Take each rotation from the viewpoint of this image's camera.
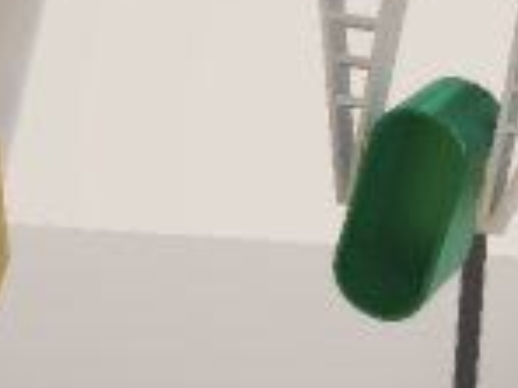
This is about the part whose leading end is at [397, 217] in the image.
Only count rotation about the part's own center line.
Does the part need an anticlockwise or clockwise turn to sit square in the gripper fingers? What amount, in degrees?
13° anticlockwise
